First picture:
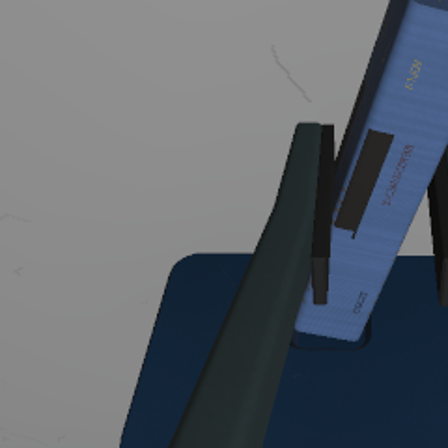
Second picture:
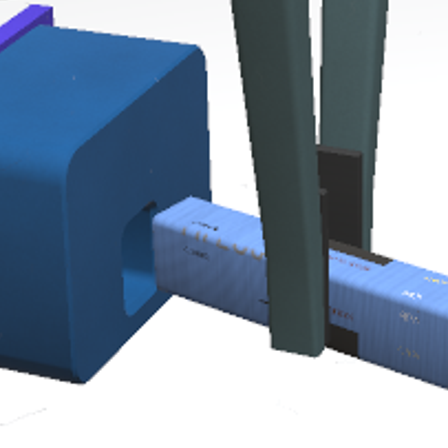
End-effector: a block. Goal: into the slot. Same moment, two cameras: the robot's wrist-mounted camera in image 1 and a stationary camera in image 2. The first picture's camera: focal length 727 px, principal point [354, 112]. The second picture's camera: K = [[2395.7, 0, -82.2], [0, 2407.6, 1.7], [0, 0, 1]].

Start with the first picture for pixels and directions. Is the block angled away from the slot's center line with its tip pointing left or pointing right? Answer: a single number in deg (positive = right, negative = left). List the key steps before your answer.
Tip at [327, 302]
50 mm back along its center line: [395, 130]
If it were straight, that would be at [322, 119]
The difference has a component of 72.8 px right
At about 5.51 px/mm, that's 72.8 / 5.51 = 13.2 mm
Its rear end leans asin(13.2 / 50) = 15° that way, so its tip points left
=> -15
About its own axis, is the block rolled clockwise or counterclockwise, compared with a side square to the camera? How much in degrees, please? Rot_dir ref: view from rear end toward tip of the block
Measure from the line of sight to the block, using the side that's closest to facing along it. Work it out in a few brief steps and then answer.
Across its tip, its midline runs from [295, 296] to [360, 308]
Square to the camera, that would run from [296, 289] to [358, 315]
So it's rolled about 15° counterclockwise
=> counterclockwise, 15°
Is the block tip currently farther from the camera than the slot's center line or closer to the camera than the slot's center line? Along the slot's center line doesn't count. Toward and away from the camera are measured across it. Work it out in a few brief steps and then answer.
The first picture: tip at [327, 302], slot at [329, 307]
The second picture: tip at [174, 242], slot at [141, 258]
Let g be the gap along the axis, d the offset away from the first picture's camera, and s the offset to the right in the first picture
s ≈ -0.4 mm
In the first picture it looks 1.2 mm out along the axis: 0.63 g + 0.77 d = 1.2
In the second picture it looks 6.7 mm out along the axis: 0.92 g + 0.22 d - 0.34 s = 6.7
Solving: g = 8.4 mm, d = -5.3 mm
=> closer
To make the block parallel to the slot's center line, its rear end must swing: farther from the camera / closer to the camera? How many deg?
farther, 2°
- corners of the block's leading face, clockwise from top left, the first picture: [298, 264], [360, 276], [359, 343], [291, 331]
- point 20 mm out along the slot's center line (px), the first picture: [327, 247]
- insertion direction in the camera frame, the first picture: [0.00, 0.81, 0.58]
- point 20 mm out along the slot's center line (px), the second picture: [222, 272]
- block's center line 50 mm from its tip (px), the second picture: [356, 302]
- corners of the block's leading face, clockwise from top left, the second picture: [150, 216], [193, 193], [197, 267], [155, 291]
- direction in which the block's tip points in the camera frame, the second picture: [-0.70, -0.18, 0.70]
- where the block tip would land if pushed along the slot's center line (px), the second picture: [140, 236]
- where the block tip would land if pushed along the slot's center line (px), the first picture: [328, 326]
